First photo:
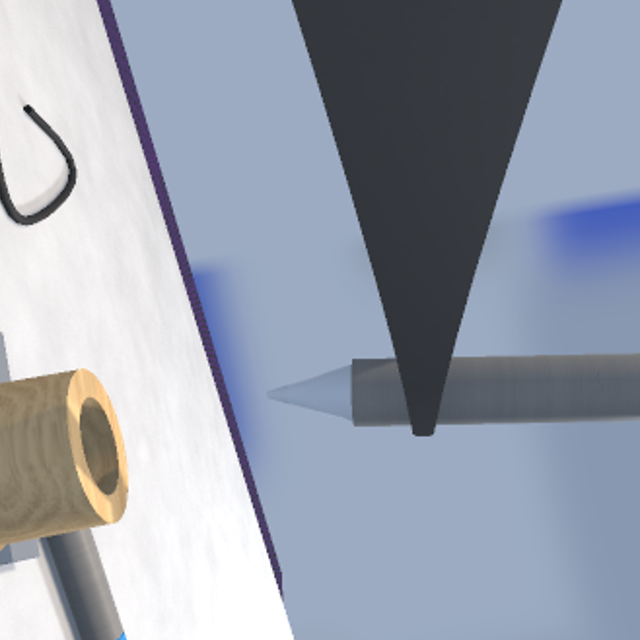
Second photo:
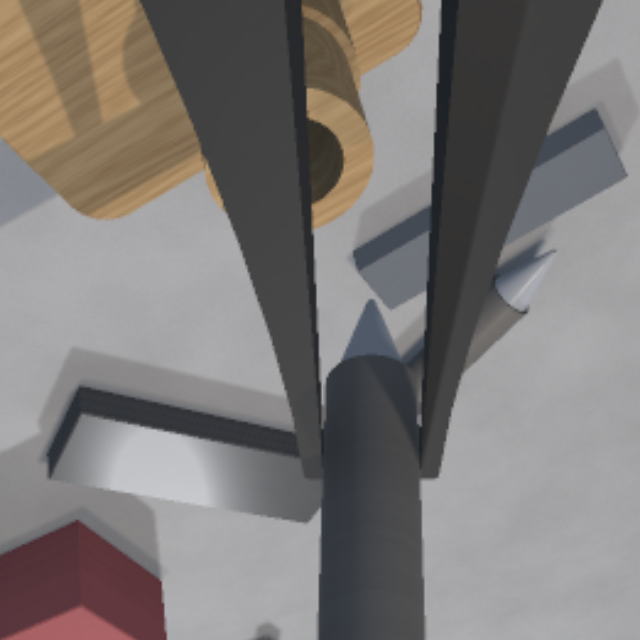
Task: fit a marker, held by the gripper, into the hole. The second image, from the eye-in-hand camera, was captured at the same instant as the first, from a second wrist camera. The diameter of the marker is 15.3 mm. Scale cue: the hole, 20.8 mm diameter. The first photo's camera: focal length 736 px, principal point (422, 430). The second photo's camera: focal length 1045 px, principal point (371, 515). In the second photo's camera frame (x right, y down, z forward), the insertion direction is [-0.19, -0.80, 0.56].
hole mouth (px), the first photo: (100, 446)
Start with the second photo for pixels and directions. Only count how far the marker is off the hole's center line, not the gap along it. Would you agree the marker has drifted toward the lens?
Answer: No
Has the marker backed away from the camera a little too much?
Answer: Yes
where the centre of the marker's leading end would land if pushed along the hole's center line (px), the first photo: (109, 423)
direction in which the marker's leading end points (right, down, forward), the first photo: [-1.00, 0.02, -0.01]
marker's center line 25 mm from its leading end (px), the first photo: (379, 392)
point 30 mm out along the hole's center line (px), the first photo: (245, 419)
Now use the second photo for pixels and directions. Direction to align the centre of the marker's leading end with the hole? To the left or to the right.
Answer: left
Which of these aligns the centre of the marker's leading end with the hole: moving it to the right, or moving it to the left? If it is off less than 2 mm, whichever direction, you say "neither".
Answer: left
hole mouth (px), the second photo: (290, 165)
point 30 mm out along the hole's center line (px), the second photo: (315, 271)
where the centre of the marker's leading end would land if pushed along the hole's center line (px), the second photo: (338, 180)
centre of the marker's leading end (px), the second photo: (371, 302)
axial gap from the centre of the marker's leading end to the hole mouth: 35 mm
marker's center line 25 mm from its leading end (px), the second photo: (371, 412)
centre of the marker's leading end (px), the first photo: (267, 394)
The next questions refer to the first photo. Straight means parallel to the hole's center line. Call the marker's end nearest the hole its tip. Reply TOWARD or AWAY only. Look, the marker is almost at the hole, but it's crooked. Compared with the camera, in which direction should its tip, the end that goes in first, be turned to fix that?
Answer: TOWARD
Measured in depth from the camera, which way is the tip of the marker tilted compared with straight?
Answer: Away from the camera
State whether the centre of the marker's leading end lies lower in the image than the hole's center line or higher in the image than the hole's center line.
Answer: higher
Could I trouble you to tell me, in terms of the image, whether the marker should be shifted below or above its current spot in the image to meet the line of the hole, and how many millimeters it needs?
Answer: Below, 4 mm
